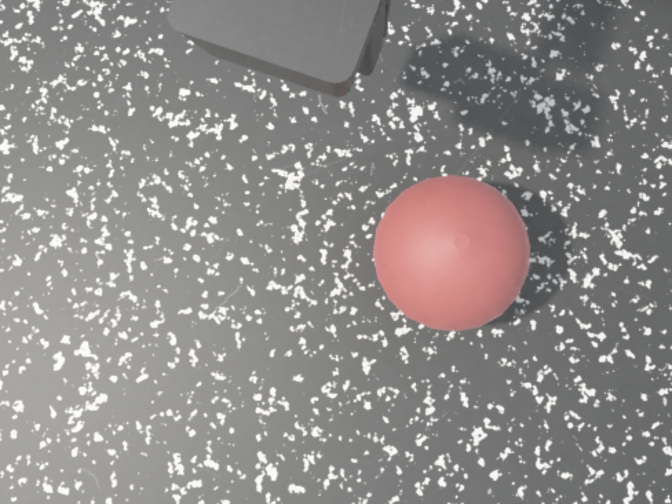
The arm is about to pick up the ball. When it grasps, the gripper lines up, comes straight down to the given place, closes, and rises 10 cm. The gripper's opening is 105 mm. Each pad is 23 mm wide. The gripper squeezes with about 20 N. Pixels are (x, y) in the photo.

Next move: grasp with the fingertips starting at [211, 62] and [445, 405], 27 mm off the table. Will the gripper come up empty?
Yes
